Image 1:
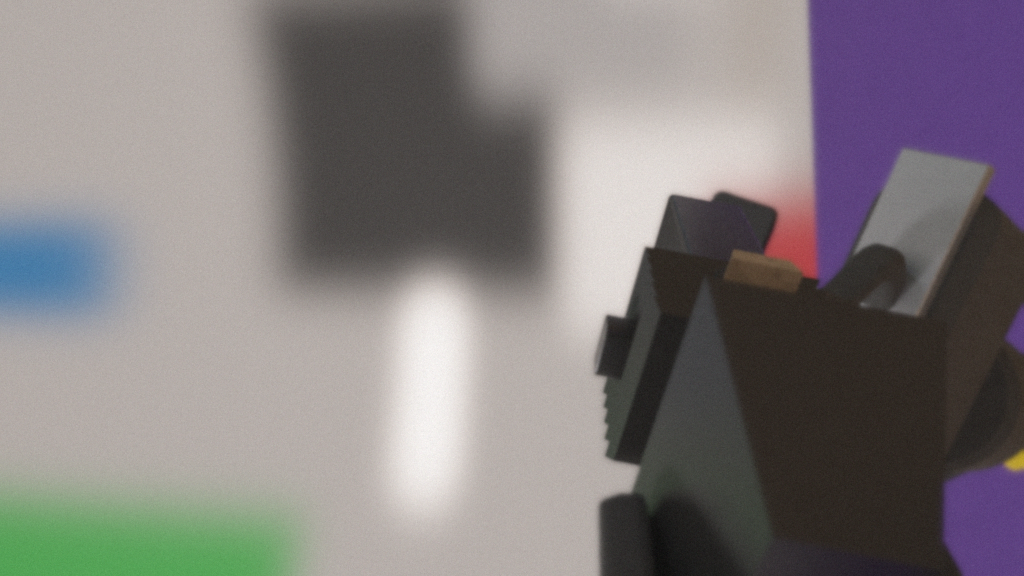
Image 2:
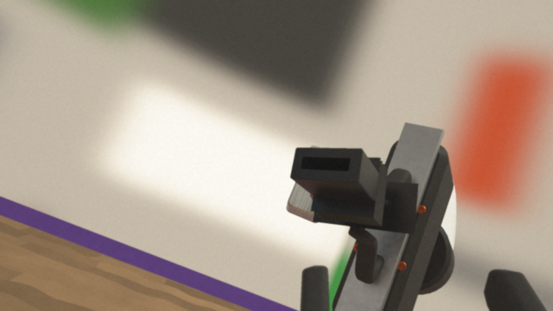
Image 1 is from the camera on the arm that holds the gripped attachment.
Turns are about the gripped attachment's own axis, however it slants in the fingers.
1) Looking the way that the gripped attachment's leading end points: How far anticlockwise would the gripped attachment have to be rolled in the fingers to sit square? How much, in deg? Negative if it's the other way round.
13
